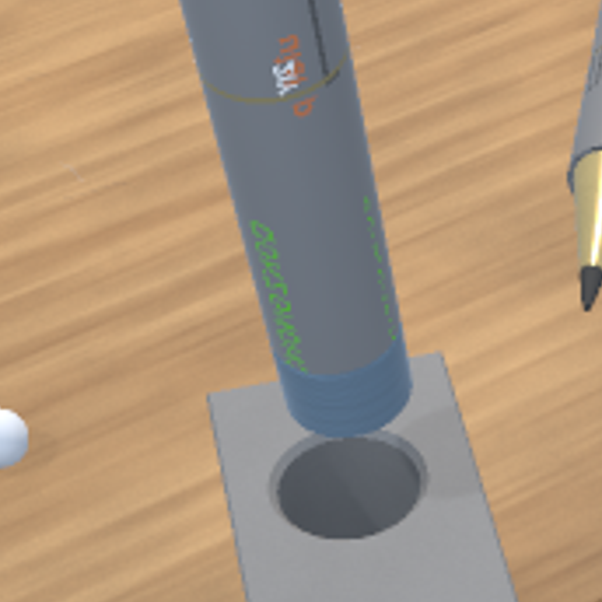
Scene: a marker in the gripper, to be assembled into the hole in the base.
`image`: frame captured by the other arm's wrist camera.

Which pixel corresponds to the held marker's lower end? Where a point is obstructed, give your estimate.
(349, 392)
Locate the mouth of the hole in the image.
(348, 481)
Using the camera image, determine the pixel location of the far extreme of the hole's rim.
(341, 432)
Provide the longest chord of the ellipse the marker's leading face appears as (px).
114
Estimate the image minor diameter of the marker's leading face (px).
85
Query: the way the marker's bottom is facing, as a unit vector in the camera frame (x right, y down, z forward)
[0.07, 0.56, 0.83]
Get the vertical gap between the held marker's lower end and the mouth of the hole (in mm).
20
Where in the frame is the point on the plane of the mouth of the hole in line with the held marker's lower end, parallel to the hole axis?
(362, 488)
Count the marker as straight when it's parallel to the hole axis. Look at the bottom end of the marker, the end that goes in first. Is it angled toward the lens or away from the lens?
away
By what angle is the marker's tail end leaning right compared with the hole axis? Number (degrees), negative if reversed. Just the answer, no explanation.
-3
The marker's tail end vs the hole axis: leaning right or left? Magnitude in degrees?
3 deg left
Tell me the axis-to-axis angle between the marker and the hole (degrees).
7
